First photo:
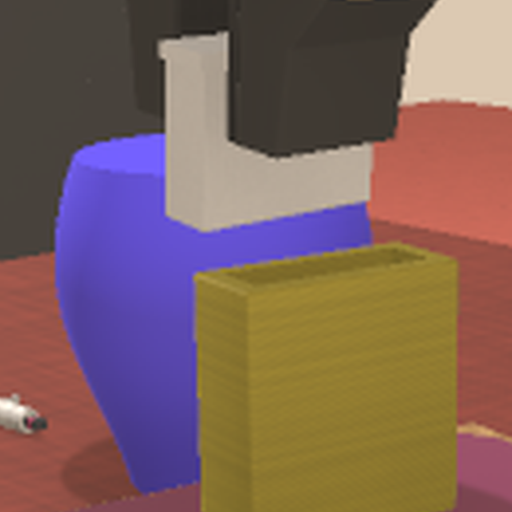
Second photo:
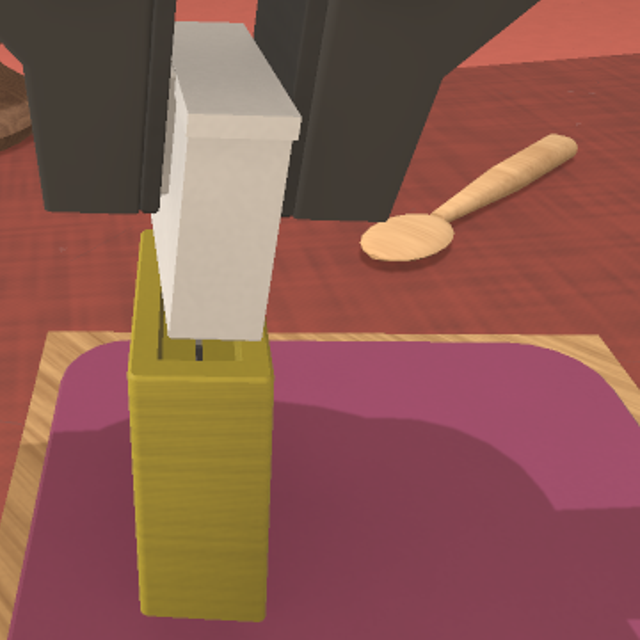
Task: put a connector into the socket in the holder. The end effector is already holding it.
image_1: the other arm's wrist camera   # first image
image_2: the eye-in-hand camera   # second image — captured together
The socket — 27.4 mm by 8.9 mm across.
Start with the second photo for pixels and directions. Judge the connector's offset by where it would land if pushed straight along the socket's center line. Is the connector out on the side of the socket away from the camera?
No
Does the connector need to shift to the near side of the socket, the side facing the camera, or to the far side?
far
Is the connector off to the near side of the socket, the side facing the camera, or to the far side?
near
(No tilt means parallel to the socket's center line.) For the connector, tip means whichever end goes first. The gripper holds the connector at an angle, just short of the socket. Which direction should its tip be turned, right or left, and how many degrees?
Right, 6 degrees
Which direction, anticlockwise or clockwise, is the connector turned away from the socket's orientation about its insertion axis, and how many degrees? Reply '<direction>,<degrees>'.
anticlockwise,6
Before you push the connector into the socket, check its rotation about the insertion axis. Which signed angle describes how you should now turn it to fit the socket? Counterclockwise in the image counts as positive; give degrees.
-6°
